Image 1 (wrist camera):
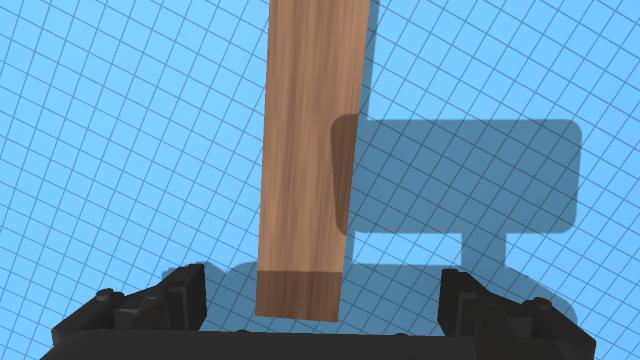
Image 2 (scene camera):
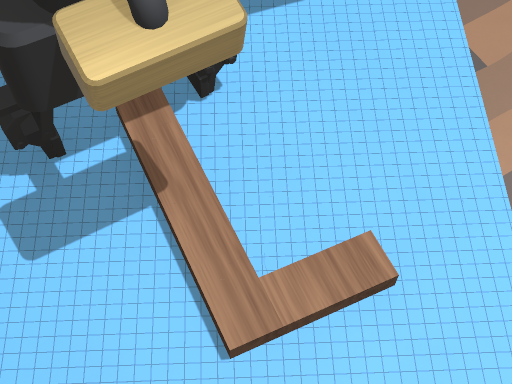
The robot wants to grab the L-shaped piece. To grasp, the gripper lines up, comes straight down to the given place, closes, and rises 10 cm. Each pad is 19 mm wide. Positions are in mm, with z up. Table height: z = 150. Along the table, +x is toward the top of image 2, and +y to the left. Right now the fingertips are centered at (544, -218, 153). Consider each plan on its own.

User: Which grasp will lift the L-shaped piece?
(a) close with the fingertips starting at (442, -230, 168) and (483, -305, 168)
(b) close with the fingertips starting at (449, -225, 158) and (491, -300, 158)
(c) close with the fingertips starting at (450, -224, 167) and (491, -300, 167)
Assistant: (b)
